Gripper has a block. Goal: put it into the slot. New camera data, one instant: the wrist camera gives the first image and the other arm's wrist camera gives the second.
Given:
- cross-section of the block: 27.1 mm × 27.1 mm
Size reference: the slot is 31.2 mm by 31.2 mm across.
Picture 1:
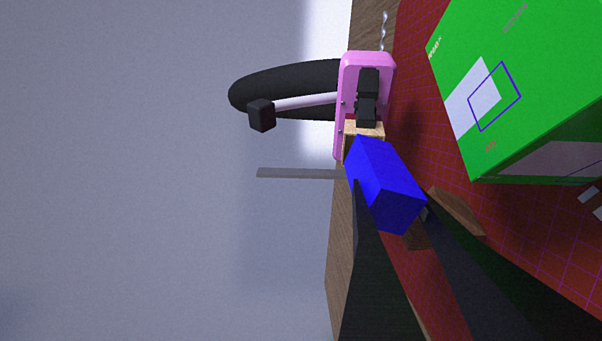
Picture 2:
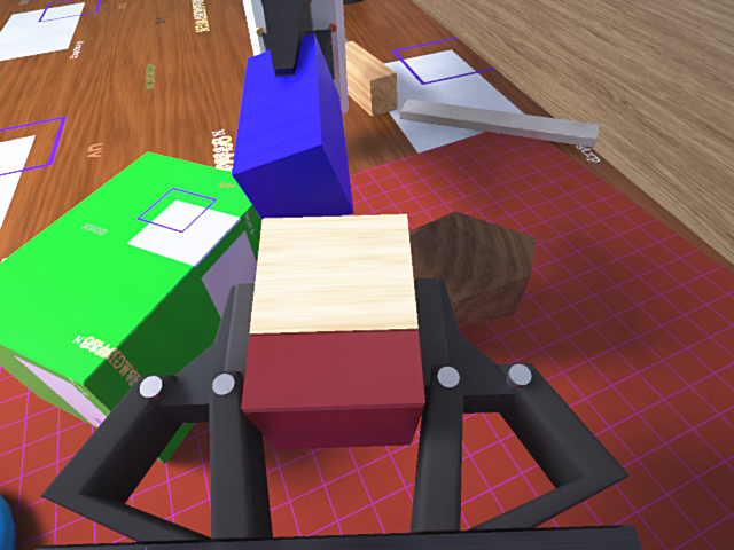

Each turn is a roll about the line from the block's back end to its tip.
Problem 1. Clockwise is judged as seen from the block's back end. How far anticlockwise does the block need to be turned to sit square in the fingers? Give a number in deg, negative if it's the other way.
+17
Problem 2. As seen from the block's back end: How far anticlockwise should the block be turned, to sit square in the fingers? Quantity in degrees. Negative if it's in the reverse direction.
+17
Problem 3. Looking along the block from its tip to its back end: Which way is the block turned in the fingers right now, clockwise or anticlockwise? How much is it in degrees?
17° anticlockwise
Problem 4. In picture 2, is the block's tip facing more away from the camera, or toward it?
Toward
